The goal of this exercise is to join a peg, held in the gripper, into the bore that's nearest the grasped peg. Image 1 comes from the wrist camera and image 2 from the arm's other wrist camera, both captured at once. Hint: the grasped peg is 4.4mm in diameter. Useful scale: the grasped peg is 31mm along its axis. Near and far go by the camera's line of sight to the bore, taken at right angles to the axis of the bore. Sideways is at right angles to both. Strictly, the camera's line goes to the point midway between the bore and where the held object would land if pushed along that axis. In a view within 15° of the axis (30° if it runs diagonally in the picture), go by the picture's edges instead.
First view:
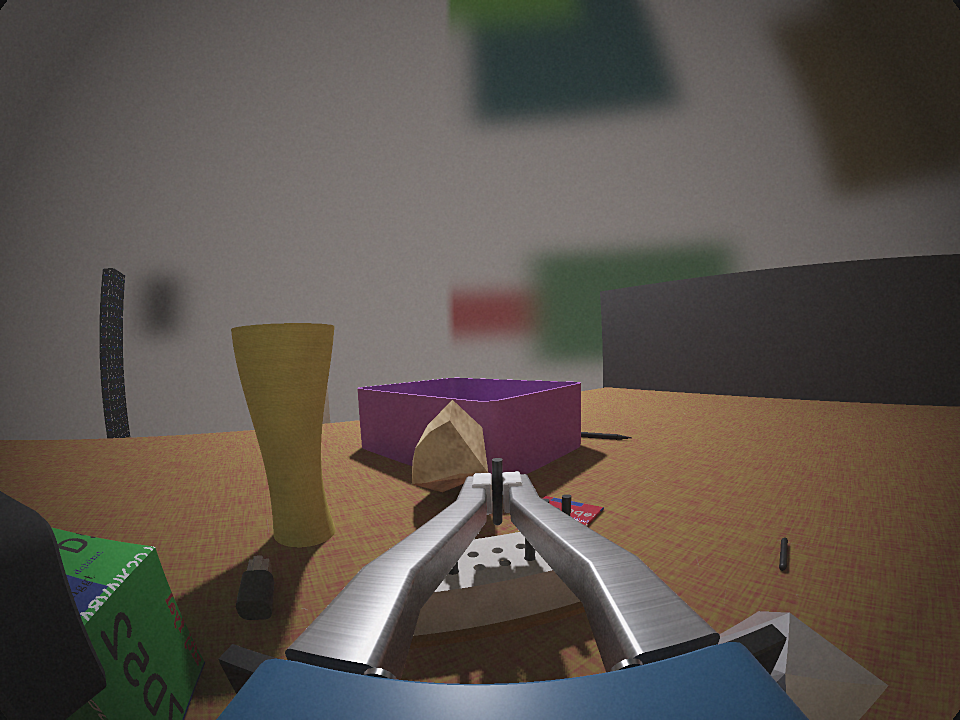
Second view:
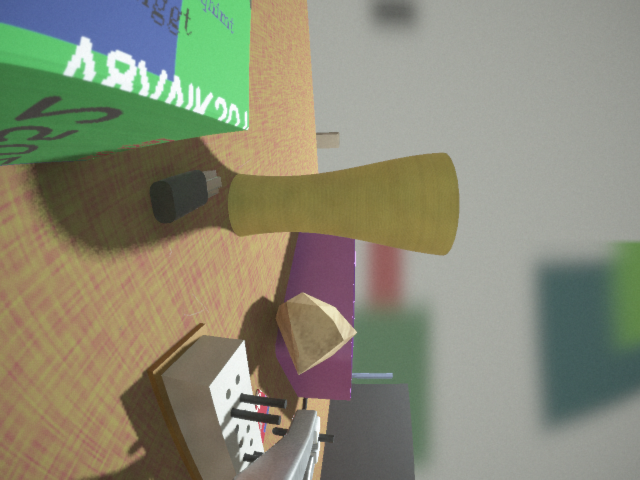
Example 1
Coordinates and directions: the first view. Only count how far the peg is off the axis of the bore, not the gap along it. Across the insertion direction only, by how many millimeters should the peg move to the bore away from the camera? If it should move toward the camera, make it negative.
-3 mm
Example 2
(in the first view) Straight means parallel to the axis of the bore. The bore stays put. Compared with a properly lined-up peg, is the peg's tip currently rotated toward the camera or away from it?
The tip is rotated 3° away from the camera.
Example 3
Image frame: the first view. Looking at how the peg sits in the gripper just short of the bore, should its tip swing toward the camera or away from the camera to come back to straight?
Its tip should swing 3° toward the camera.
